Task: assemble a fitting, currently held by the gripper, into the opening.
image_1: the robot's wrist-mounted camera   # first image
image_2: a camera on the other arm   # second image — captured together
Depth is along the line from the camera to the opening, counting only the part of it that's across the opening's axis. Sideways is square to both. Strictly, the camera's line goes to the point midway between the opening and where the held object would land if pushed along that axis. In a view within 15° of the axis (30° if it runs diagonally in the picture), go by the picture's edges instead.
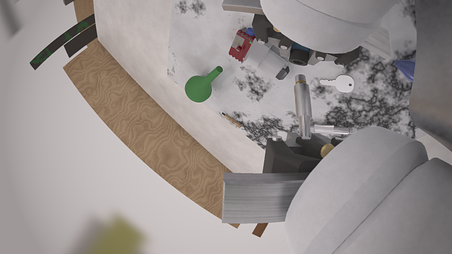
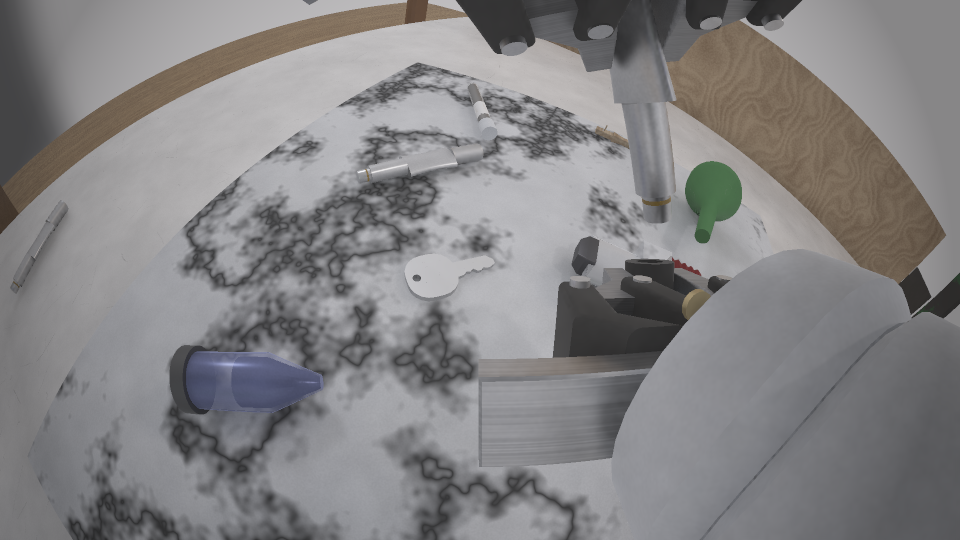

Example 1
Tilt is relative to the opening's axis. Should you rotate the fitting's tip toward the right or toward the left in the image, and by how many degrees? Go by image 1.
Toward the right, 16.4°
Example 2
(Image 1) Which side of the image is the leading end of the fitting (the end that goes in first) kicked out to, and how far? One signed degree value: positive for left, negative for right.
16.4°
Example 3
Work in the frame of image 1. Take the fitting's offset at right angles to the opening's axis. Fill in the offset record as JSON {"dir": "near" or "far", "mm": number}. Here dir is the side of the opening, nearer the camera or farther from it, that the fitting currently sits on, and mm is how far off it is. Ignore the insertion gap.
{"dir": "near", "mm": 8.3}
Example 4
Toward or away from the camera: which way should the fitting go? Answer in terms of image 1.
Away from the camera
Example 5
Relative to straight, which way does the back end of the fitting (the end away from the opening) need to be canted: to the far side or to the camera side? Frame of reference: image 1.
Far side
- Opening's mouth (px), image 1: (298, 62)
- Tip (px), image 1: (300, 76)
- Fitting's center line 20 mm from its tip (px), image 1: (303, 104)
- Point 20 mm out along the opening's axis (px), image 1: (293, 87)
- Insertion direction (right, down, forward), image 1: [0.20, -0.96, -0.21]
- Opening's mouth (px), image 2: (649, 261)
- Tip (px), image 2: (657, 217)
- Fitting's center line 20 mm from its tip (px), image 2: (649, 141)
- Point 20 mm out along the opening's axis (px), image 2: (648, 190)
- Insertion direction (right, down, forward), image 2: [0.04, 0.99, 0.13]
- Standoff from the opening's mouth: 12.2 mm
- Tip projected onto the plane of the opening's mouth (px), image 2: (657, 265)
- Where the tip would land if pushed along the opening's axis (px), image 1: (302, 60)
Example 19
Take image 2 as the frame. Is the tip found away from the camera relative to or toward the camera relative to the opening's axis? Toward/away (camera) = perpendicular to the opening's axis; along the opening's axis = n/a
Toward
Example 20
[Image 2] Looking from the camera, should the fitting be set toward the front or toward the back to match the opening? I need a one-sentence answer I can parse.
It should be set toward the back.
